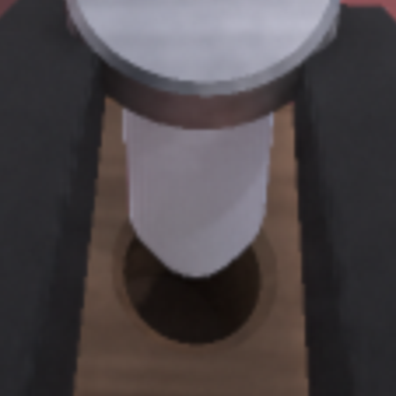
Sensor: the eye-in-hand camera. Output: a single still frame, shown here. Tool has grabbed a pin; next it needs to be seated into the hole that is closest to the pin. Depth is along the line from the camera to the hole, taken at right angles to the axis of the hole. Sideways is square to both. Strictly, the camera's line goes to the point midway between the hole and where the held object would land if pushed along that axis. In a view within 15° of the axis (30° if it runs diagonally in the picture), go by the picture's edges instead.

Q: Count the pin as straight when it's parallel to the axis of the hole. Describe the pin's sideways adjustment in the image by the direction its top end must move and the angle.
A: Right, 9.8°

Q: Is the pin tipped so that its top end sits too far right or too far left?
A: left

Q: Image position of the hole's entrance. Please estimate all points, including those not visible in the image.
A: (194, 270)

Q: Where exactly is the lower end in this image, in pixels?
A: (195, 235)

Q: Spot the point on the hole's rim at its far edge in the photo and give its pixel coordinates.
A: (224, 211)

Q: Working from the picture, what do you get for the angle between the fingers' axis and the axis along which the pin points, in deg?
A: 51.8 deg

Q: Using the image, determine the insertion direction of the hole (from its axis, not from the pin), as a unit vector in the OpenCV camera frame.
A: [-0.15, 0.55, 0.82]

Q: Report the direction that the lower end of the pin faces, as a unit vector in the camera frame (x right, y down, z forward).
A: [0.01, 0.60, 0.80]

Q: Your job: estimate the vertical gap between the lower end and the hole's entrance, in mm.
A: 5 mm

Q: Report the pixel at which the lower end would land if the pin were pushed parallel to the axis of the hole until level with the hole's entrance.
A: (183, 259)

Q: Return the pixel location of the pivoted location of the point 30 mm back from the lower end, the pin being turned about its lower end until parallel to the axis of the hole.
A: (292, 37)

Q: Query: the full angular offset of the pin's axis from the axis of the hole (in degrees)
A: 9.8 deg
